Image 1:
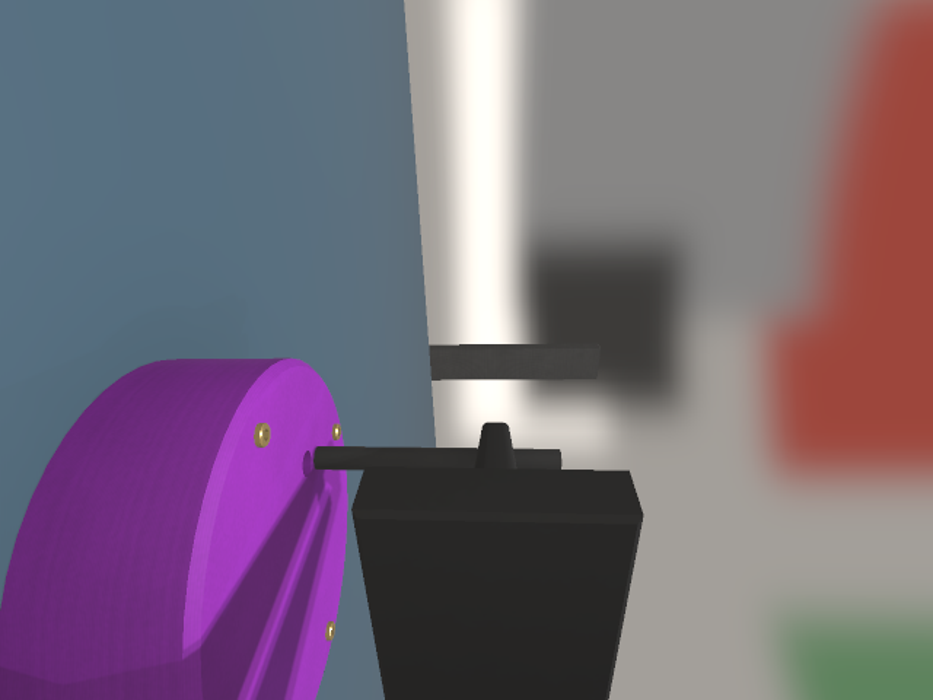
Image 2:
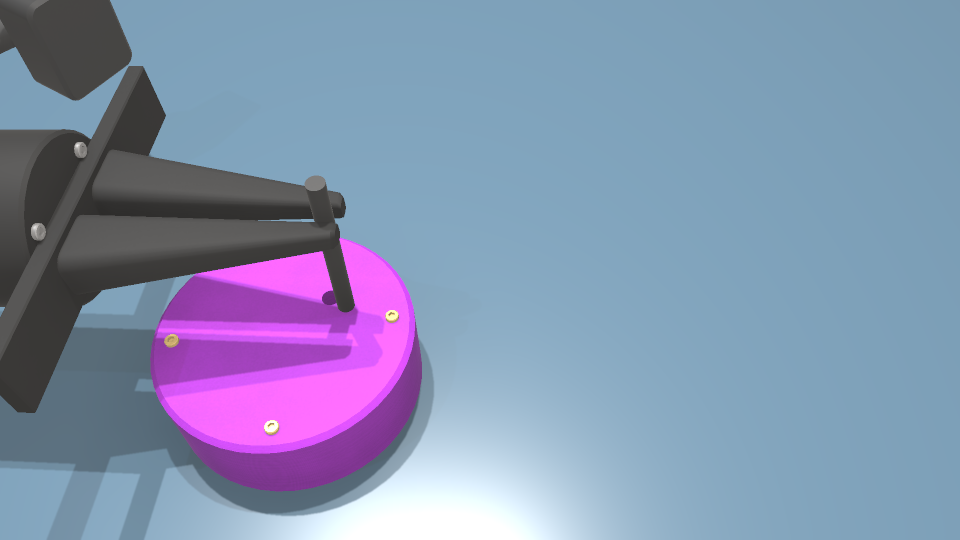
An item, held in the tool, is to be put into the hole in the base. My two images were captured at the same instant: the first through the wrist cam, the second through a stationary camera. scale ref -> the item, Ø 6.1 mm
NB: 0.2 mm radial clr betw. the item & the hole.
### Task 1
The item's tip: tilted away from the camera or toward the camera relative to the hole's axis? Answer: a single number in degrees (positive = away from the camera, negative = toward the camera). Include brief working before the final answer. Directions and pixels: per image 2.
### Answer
If it were straight, the item would be seen about 37° from end-on
It's seen about 35° from end-on
Its back end leans 37 - 35 = 2° toward the camera, so its tip points away from the camera
Answer: 2

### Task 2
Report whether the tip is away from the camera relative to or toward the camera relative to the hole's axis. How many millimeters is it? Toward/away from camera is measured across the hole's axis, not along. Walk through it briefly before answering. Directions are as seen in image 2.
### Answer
Image 2: tip at [346, 305], hole at [330, 297]
Image 1: tip at [317, 457], hole at [307, 463]
Let g be the gap along the axis, d the offset away from image 2's camera, and s the offset to the right in image 2
s ≈ 4.5 mm
In image 2 it looks -4.1 mm out along the axis: 0.62 g + 0.79 d - 0.01 s = -4.1
In image 1 it looks 2.4 mm out along the axis: 0.95 g - 0.28 d + 0.15 s = 2.4
Solving: g = 0.2 mm, d = -5.3 mm
Answer: Toward, 5.3 mm
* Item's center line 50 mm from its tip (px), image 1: [507, 460]
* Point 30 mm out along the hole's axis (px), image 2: [314, 243]
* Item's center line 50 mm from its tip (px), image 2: [322, 214]
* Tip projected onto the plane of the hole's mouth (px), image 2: [346, 305]
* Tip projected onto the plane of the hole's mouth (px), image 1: [315, 457]

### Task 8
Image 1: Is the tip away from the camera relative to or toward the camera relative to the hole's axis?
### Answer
Away

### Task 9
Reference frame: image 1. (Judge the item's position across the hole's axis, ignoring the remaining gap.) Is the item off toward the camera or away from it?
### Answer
away

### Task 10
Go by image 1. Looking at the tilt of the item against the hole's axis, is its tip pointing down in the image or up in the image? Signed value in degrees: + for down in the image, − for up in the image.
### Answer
-1
